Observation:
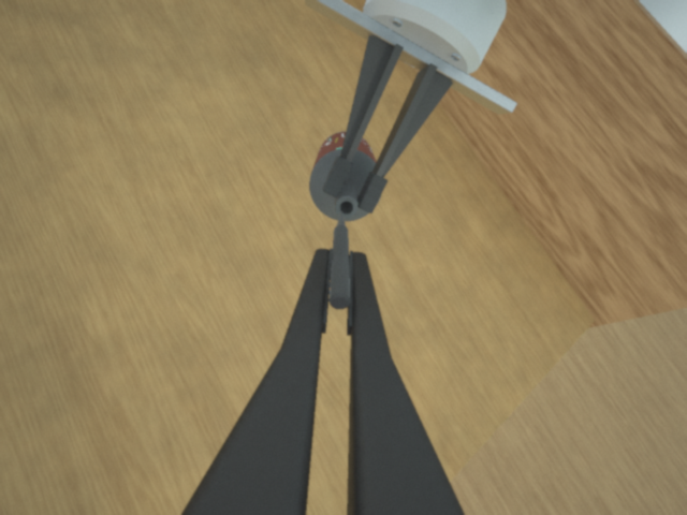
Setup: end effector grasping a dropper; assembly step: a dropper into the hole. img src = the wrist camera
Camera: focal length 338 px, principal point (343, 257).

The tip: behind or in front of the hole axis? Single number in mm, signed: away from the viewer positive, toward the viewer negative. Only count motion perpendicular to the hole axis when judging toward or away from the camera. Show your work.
Tip at (341, 212), hole at (346, 207)
Gap along the axis ≈ 12.6 mm
Pushed straight in, it lands at (341, 204)
Its miss has a component of 3.0 px toward the viewer
Scale that way ≈ 1.61 px/mm
Offset = 3.0 / 1.61 = 1.9 mm
So: -1.9

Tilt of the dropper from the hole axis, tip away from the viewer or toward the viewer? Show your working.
Tip at (341, 212)
50 mm back along its center line: (340, 255)
If it were straight, that would be at (340, 252)
The difference has a component of 2.9 px away from the viewer
At about 2.07 px/mm, that's 2.9 / 2.07 = 1.4 mm
Its back end leans asin(1.4 / 50) = 2° that way, so its tip points toward the viewer
So: toward

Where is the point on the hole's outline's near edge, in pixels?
(346, 201)

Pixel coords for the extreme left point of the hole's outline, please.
(339, 207)

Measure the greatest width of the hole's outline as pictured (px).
14 px

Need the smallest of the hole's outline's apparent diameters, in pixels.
13 px

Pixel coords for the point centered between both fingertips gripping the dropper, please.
(340, 254)

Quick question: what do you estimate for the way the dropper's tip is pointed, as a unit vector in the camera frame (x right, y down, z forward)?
[0.00, -0.49, 0.87]
